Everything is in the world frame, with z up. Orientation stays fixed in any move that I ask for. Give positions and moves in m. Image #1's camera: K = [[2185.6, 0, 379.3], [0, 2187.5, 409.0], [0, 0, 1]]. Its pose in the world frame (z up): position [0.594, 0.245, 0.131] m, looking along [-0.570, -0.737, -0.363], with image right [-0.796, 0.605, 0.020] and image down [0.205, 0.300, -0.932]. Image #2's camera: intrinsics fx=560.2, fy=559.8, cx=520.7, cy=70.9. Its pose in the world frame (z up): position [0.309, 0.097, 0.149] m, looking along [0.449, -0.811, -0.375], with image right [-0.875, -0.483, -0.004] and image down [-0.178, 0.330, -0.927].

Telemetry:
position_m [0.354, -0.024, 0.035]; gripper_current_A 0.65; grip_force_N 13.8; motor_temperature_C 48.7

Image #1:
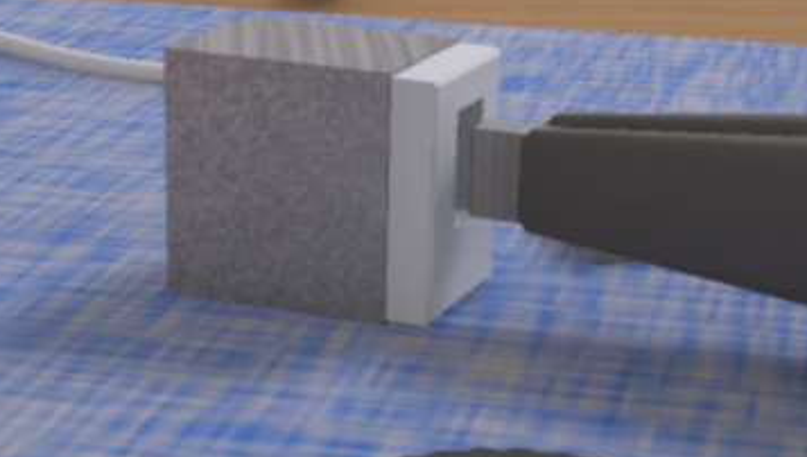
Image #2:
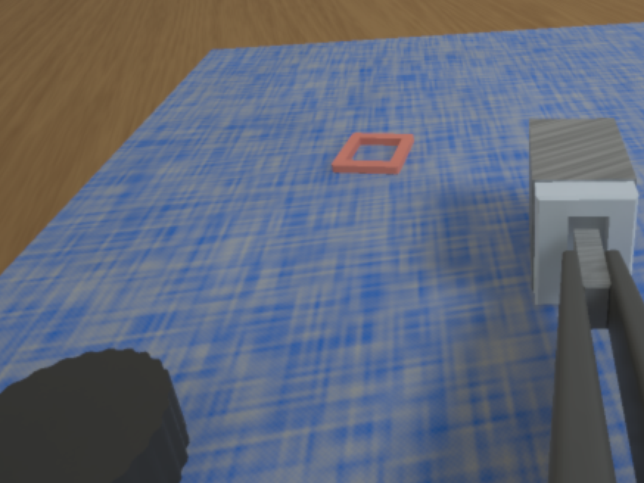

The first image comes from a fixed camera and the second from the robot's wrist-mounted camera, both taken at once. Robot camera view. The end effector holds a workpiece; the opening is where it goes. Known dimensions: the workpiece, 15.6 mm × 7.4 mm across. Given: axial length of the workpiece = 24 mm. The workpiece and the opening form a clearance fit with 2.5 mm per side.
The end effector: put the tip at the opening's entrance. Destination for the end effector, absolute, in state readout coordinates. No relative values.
[0.354, -0.026, 0.035]
